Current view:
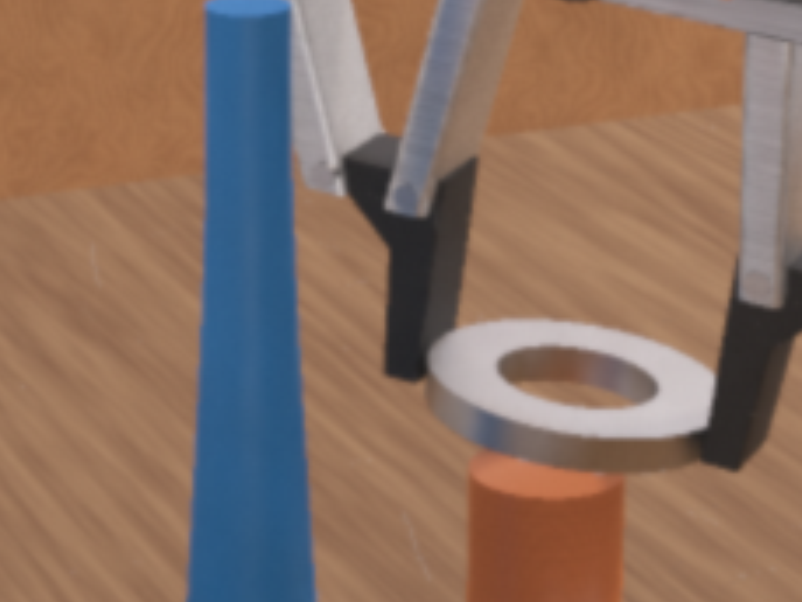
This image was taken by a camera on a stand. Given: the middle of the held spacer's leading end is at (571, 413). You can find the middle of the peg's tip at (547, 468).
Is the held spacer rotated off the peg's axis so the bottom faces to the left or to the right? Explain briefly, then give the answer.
Bottom at (571, 413)
10 mm back along its center line: (580, 357)
If it were straight, that would be at (573, 356)
The difference has a component of 7.3 px to the right
At about 6.16 px/mm, that's 7.3 / 6.16 = 1.2 mm
Its top leans asin(1.2 / 10) = 7° that way, so its bottom points to the left
Final answer: left

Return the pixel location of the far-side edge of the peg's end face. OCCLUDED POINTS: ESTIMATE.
(547, 439)

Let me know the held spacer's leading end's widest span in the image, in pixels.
300

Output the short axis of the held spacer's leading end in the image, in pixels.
111

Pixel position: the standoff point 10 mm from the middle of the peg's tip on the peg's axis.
(548, 412)

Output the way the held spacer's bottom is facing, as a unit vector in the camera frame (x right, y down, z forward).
[-0.08, 0.94, 0.35]

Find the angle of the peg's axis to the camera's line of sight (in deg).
68

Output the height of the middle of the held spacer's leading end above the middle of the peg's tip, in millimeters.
9.9

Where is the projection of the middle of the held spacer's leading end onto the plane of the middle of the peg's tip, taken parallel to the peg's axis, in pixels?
(570, 468)

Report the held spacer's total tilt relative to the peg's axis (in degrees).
7
